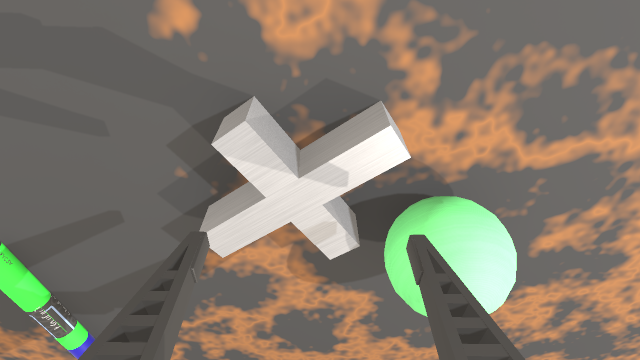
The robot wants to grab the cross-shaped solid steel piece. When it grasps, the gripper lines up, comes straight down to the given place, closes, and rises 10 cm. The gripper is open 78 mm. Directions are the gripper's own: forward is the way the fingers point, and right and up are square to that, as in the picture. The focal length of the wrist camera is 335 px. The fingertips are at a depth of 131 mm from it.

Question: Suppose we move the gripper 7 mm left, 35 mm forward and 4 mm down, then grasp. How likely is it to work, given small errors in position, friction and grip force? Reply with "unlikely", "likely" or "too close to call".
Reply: likely

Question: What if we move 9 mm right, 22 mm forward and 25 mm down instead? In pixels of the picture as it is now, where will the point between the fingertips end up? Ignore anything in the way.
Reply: [326, 241]

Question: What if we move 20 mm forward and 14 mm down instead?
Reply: [309, 229]

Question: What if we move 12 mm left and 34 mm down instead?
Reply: [282, 292]

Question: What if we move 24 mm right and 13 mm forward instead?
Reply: [366, 218]
